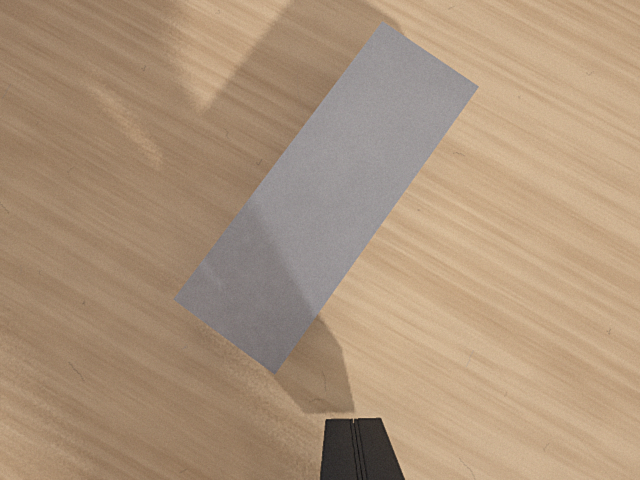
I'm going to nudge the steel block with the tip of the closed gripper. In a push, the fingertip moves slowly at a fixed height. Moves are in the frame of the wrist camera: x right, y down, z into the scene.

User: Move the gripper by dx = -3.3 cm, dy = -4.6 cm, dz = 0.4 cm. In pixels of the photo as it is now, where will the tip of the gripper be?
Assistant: (234, 269)

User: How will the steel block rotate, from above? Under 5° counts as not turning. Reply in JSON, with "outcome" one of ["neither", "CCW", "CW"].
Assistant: {"outcome": "CW"}
